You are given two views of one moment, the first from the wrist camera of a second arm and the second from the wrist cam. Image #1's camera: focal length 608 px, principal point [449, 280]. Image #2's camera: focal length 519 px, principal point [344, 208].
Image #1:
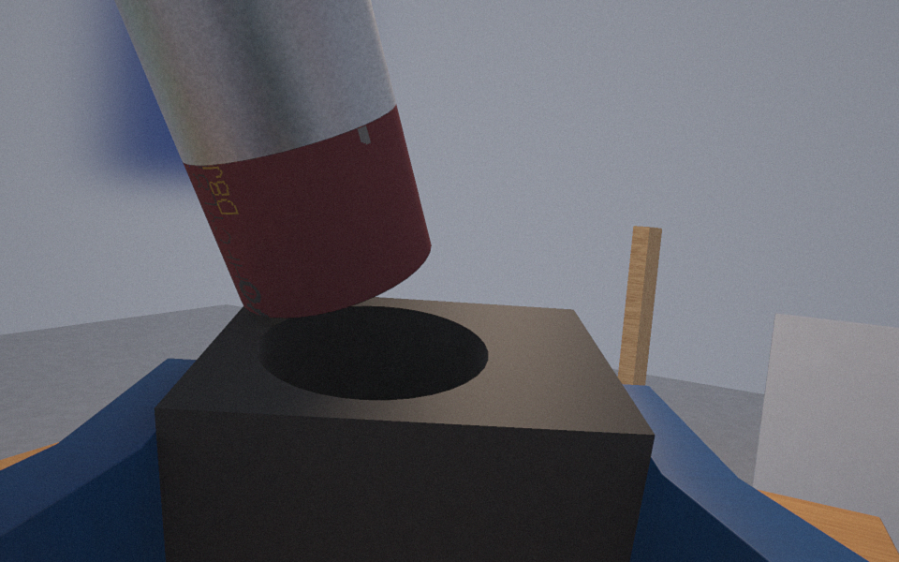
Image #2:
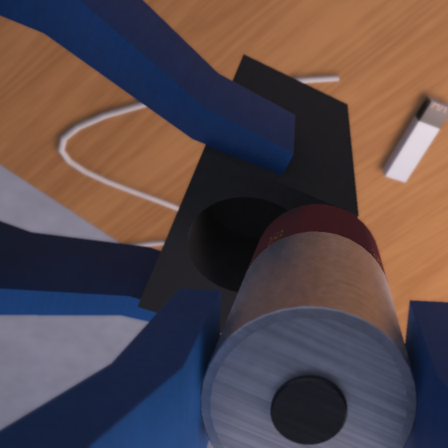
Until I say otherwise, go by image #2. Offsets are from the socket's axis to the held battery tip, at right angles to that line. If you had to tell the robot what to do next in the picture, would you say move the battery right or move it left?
I'd say move it left.
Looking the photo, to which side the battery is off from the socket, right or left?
Right
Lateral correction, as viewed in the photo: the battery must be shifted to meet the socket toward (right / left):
Left
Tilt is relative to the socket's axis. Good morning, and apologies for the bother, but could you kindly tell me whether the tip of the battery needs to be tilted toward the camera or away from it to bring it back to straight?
Toward
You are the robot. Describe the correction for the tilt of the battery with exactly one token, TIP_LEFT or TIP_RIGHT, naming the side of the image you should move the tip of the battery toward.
TIP_LEFT
